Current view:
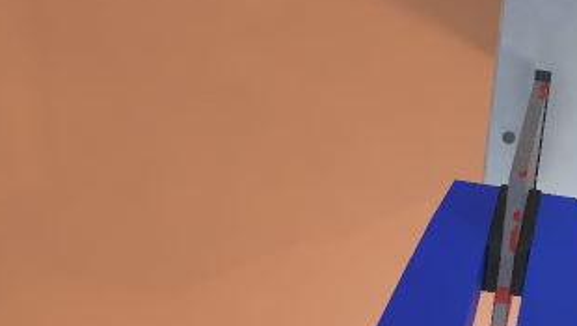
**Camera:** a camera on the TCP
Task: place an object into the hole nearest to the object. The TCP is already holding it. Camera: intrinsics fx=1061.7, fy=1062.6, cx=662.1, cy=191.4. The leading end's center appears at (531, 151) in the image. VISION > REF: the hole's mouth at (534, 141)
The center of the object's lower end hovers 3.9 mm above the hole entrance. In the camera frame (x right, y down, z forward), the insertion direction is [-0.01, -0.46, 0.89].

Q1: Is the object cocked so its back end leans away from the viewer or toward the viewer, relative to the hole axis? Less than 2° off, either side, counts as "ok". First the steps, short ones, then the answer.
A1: If it were straight, the object would be seen about 26° from end-on
It's seen about 26° from end-on
Its back end leans 26 - 26 = 0°
=> ok

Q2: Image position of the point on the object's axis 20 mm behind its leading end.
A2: (517, 212)

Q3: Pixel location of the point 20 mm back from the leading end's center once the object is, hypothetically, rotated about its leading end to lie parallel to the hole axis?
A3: (517, 212)

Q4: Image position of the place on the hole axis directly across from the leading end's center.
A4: (531, 151)
